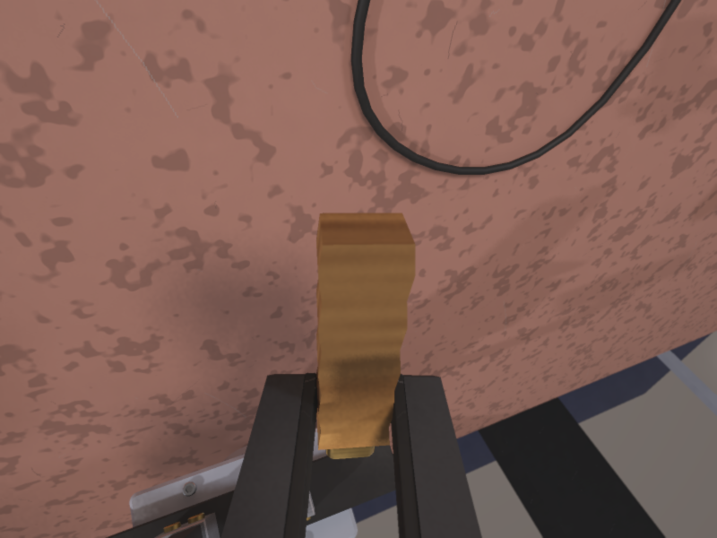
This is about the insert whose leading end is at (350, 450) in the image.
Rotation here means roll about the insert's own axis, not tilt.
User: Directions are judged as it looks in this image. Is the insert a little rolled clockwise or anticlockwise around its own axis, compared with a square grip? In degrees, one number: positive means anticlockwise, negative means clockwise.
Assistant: 6

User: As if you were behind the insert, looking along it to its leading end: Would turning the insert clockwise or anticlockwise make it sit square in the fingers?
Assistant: clockwise

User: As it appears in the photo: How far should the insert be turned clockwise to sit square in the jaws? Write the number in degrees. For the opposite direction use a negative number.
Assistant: 6
